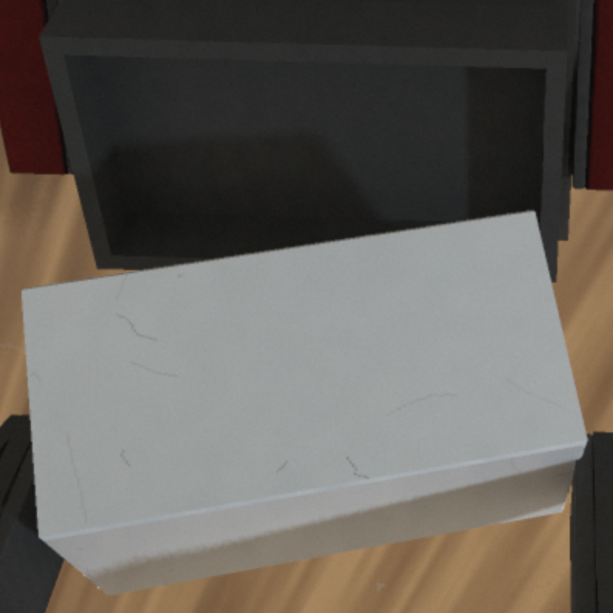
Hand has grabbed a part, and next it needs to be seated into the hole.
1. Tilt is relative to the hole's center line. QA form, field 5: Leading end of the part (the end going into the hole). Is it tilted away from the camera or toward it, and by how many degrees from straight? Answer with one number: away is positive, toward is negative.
-23°
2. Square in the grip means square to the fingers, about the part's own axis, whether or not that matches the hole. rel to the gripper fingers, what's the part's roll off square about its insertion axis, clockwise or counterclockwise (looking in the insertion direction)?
clockwise
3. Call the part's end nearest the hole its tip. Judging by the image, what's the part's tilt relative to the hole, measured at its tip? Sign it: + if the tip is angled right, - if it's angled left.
-20°
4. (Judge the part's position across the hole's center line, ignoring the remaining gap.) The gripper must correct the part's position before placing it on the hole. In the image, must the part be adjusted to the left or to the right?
To the left
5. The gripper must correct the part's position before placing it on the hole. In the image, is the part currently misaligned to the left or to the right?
To the right
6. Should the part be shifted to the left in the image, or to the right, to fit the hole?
It should be shifted to the left.
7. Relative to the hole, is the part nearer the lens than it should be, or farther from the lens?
Farther
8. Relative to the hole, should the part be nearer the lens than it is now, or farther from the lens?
Nearer
